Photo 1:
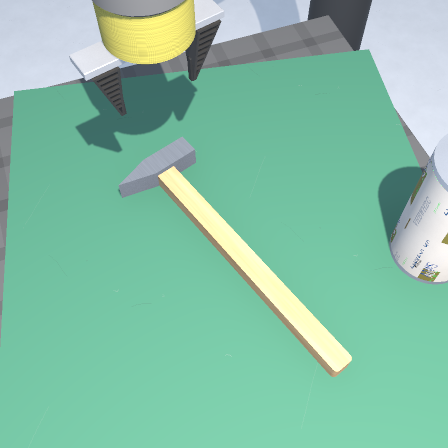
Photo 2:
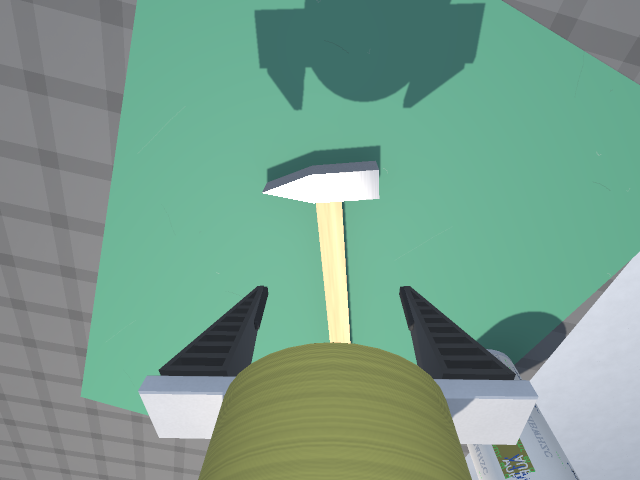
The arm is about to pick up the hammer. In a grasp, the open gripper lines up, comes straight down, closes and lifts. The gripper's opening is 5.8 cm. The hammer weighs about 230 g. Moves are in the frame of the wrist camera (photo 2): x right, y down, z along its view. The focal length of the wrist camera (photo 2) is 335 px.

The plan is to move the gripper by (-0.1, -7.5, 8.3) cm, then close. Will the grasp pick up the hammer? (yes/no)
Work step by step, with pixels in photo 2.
Open fingertips: (284, 163) and (368, 162)
Their height above the table: 0.3 cm
Way in: a finger hits the hammer at (371, 172).
Answer: no
